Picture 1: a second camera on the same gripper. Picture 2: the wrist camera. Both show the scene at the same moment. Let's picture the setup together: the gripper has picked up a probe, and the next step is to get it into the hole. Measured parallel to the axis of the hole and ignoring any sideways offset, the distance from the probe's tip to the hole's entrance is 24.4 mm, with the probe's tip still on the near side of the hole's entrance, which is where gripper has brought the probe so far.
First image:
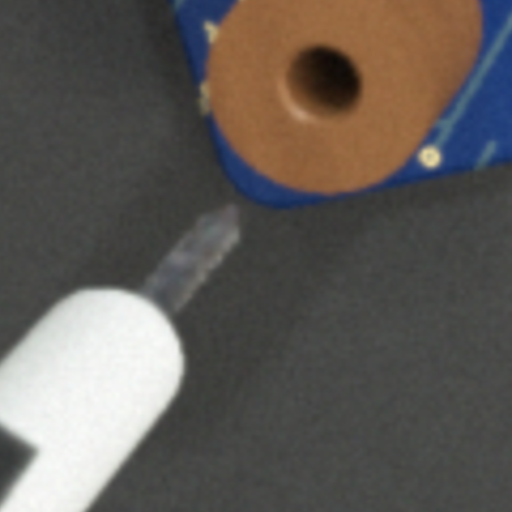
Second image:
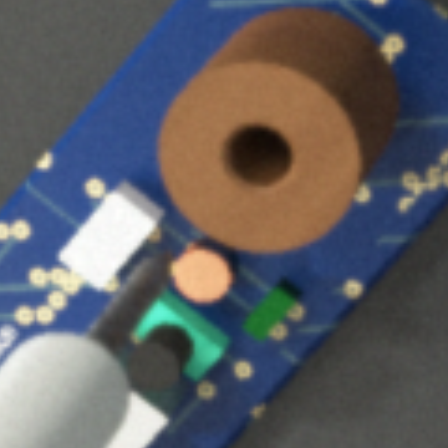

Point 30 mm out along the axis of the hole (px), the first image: (192, 231)
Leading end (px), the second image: (170, 253)
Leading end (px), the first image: (237, 208)
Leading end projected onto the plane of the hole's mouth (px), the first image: (336, 91)
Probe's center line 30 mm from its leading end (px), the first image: (70, 402)
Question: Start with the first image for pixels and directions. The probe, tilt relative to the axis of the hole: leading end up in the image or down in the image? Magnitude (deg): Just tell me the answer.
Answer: 0°
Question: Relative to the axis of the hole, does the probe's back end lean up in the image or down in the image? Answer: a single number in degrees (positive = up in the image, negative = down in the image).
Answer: 0
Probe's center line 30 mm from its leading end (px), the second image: (34, 434)
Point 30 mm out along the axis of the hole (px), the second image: (152, 298)
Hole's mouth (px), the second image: (259, 158)
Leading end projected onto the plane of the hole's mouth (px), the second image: (254, 144)
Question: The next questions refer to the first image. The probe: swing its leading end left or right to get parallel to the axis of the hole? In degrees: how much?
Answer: 0°
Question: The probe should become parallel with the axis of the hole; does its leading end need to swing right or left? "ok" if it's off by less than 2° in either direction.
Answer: ok
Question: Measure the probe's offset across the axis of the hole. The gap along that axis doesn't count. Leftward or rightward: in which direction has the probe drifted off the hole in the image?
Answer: Rightward
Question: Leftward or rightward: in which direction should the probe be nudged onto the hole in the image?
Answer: Leftward
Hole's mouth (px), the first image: (320, 84)
